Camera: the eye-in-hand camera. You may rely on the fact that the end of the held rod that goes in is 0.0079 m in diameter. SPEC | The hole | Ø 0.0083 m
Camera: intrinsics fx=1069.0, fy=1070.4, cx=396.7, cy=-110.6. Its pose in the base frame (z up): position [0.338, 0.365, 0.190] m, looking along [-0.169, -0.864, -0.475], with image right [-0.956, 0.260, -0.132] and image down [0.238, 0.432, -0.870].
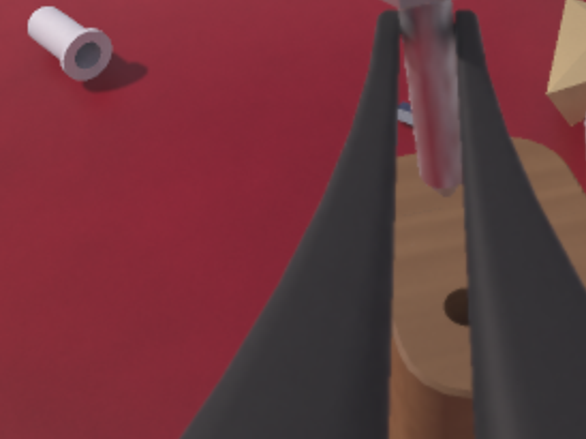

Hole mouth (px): (467, 306)
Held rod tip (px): (446, 194)
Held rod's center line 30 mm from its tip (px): (428, 37)
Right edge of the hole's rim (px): (492, 307)
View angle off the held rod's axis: 48°
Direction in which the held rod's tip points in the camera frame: [0.11, 0.89, 0.44]
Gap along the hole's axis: 26.2 mm
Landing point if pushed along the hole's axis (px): (446, 310)
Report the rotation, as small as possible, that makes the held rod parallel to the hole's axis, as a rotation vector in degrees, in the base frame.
[-2, -5, 0]
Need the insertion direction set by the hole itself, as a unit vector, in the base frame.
[0.12, 0.00, -0.99]
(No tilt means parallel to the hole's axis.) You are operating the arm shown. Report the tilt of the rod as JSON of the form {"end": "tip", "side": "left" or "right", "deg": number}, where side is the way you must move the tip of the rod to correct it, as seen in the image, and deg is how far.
{"end": "tip", "side": "left", "deg": 5}
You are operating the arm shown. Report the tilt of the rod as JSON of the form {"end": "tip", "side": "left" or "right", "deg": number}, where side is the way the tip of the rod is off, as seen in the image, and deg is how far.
{"end": "tip", "side": "right", "deg": 5}
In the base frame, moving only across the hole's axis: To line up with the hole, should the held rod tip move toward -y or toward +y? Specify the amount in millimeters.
+y, 0.2 mm
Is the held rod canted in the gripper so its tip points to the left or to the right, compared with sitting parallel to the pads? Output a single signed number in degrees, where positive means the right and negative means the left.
5
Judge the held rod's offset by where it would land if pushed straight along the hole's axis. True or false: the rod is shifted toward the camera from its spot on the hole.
True
